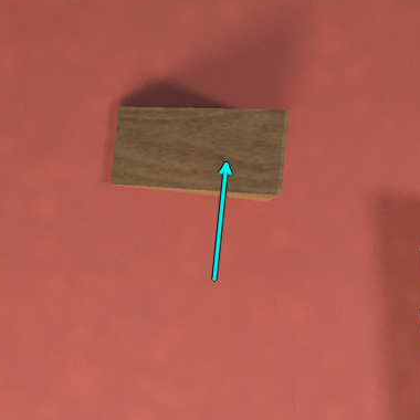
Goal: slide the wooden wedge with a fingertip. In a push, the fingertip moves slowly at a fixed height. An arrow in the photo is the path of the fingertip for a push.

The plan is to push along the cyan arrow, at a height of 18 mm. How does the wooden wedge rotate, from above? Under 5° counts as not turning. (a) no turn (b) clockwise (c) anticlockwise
c
